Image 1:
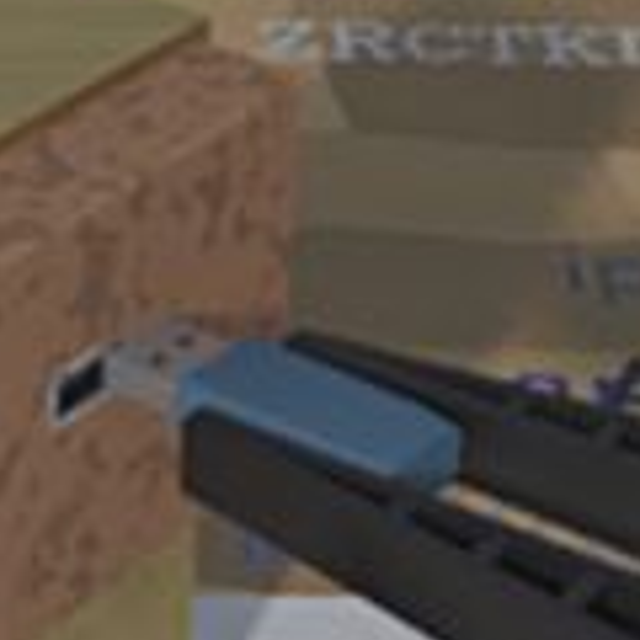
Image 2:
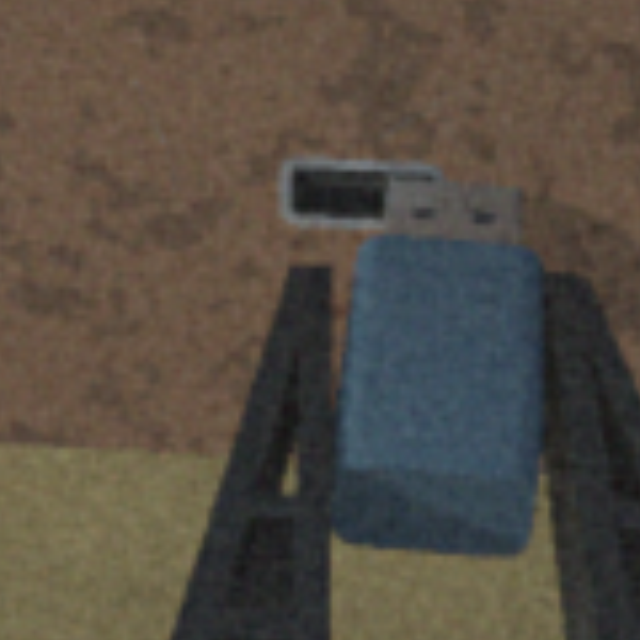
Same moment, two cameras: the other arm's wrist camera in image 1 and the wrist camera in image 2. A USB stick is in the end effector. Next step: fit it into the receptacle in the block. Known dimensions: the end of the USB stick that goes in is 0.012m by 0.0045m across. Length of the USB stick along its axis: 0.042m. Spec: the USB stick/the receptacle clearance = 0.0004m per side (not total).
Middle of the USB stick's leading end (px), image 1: [135, 351]
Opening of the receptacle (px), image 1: [89, 380]
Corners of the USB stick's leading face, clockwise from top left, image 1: [102, 354], [168, 314], [167, 347], [103, 387]
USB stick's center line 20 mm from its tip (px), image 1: [267, 409]
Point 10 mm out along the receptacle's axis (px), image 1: [156, 409]
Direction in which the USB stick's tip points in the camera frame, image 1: [-0.77, -0.44, 0.47]
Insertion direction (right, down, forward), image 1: [-0.79, -0.42, 0.44]
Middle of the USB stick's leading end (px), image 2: [454, 201]
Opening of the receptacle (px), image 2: [361, 194]
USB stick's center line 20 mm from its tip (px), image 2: [444, 333]
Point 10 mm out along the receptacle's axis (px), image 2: [358, 258]
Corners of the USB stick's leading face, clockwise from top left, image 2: [389, 175], [522, 186], [517, 227], [387, 217]
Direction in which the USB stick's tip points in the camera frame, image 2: [0.07, -0.57, 0.82]
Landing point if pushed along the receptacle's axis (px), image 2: [454, 199]
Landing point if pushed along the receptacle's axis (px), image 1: [132, 349]
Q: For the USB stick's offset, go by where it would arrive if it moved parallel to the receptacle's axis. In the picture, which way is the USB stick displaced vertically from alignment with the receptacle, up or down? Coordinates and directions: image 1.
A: Up
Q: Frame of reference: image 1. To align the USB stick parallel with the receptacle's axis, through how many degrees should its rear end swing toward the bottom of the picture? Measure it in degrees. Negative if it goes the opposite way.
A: -1
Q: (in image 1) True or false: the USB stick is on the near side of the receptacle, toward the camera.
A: False
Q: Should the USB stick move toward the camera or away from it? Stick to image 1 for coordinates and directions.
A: toward
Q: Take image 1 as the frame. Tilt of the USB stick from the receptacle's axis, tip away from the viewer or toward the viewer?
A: Away
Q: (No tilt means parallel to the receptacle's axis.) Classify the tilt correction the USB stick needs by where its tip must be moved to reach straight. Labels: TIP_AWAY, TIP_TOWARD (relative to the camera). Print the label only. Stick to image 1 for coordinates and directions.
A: TIP_TOWARD
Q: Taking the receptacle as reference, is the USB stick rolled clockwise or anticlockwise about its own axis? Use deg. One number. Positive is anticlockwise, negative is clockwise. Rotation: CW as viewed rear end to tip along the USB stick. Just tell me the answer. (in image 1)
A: 0
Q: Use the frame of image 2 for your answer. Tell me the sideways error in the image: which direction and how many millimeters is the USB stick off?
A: Right, 8.4 mm
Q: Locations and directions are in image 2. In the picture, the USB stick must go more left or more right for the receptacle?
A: More left
